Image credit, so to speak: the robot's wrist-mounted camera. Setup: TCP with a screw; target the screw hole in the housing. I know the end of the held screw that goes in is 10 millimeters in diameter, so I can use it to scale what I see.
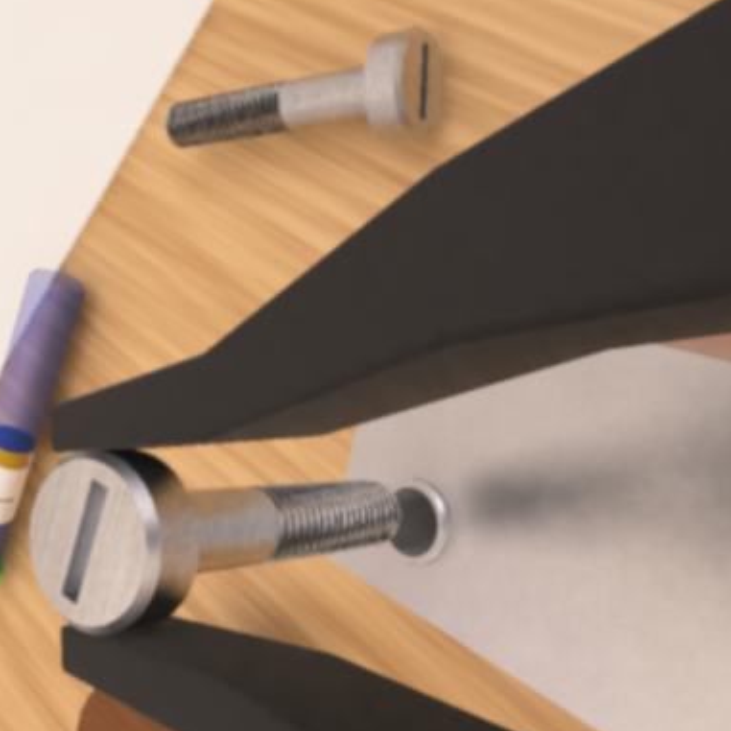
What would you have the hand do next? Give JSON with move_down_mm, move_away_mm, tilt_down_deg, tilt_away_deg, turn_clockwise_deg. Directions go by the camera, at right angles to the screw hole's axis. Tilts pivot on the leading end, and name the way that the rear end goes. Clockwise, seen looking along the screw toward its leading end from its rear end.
{"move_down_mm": 1.8, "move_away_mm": 2.4, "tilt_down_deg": -1, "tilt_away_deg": 17, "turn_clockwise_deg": 0}
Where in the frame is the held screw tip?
(369, 513)
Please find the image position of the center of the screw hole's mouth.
(410, 522)
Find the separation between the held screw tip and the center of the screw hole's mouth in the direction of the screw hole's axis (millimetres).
10
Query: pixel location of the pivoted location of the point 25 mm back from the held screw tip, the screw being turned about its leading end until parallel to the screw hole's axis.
(228, 525)
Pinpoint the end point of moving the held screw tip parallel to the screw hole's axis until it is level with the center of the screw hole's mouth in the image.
(420, 508)
